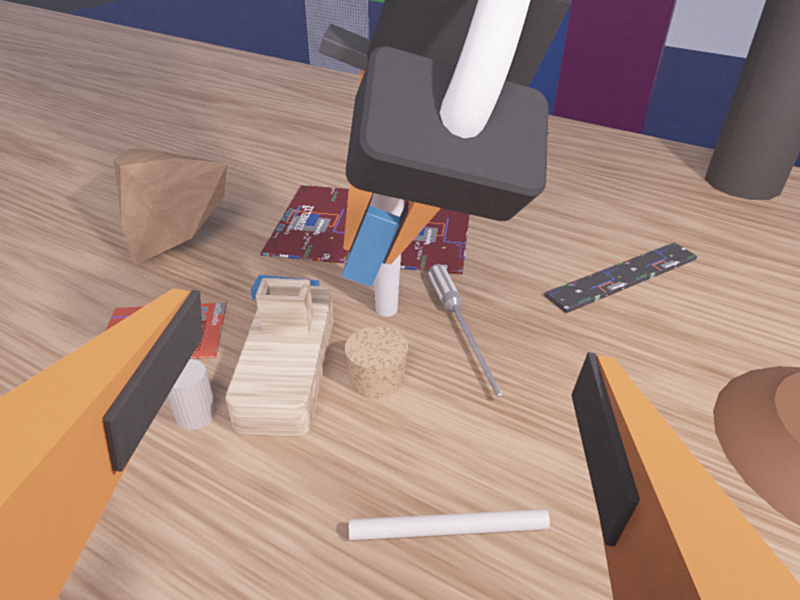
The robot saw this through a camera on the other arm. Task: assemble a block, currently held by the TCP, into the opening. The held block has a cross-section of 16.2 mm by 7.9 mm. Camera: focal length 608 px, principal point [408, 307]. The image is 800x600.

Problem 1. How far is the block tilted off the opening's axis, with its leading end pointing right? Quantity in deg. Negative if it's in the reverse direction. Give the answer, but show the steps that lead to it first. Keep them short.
Leading end at [357, 277]
30 mm back along its center line: [376, 231]
If it were straight, that would be at [355, 226]
The difference has a component of 20.9 px right
At about 2.07 px/mm, that's 20.9 / 2.07 = 10.1 mm
Its back end leans asin(10.1 / 30) = 20° that way, so its leading end points left
Answer: -20
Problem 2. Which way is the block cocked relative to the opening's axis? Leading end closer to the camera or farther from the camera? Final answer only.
Farther
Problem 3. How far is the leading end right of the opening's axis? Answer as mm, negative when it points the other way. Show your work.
Leading end at [357, 277], opening at [283, 288]
Gap along the axis ≈ 6.6 mm
Pushed straight in, it lands at [357, 287]
Its miss has a component of 74.5 px right
Scale that way ≈ 1.95 px/mm
Offset = 74.5 / 1.95 = 38.2 mm
Answer: 38.2
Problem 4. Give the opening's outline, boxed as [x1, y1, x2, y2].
[264, 282, 301, 293]
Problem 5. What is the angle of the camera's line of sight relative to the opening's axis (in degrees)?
54 degrees
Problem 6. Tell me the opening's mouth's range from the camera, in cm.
32.1 cm
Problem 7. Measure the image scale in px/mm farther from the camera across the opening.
1.1
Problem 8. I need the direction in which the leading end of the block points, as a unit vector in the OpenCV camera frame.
[-0.36, 0.72, 0.60]
